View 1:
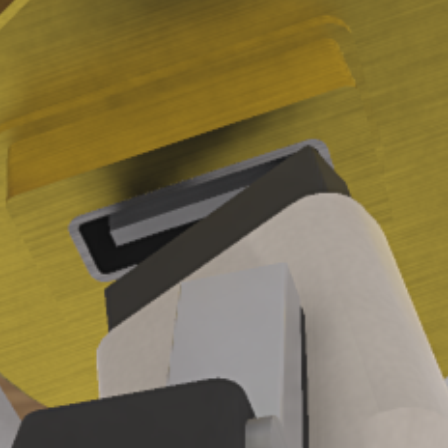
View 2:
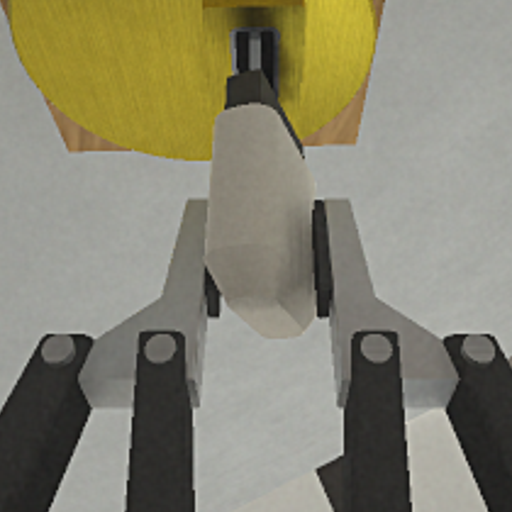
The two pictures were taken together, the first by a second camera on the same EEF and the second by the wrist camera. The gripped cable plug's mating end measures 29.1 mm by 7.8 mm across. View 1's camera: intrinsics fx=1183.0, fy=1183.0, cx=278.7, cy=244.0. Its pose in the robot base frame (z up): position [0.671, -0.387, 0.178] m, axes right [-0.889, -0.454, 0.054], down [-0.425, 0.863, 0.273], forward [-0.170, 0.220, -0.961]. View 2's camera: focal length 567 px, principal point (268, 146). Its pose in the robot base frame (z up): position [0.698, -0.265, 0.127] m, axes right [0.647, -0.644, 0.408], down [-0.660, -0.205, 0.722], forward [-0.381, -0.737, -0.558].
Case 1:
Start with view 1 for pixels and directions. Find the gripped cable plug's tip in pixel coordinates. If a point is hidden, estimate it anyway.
(223, 237)

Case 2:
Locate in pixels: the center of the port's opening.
(206, 212)

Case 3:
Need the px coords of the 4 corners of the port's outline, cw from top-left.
(75, 224), (316, 145), (333, 199), (101, 276)

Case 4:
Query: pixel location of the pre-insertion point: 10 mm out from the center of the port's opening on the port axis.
(217, 263)

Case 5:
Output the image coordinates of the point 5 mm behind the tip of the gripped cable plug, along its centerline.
(230, 266)

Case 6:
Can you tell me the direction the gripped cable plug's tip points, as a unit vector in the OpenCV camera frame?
[-0.18, -0.62, 0.76]

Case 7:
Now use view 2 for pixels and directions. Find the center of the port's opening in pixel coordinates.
(255, 80)

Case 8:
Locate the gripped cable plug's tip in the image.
(268, 115)

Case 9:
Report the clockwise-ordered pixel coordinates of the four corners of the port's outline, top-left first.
(234, 31), (274, 30), (273, 122), (240, 122)

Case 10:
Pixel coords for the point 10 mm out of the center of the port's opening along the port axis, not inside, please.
(256, 113)

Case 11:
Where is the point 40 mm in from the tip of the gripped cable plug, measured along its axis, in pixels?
(267, 284)

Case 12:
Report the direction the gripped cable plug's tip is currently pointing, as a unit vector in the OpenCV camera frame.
[0.00, -0.80, 0.61]

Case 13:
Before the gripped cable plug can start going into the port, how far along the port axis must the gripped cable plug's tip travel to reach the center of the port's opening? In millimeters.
9.1 mm

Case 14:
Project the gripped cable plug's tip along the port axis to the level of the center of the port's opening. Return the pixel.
(266, 85)

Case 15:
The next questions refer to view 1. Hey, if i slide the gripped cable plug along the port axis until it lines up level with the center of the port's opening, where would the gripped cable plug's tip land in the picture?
(213, 191)

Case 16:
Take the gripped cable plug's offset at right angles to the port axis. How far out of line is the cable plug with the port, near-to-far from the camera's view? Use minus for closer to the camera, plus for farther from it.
-2.7 mm

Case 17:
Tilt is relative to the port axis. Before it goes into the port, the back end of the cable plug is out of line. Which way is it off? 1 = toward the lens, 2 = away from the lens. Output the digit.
2

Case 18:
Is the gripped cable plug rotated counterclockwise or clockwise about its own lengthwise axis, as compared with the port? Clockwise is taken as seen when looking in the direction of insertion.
Counterclockwise

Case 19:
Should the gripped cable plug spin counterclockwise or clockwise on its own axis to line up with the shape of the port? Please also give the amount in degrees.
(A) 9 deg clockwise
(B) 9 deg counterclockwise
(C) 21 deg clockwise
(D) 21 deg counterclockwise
C

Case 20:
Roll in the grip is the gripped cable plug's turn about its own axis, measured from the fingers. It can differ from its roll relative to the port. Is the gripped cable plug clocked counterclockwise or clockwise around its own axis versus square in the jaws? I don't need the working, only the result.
Counterclockwise
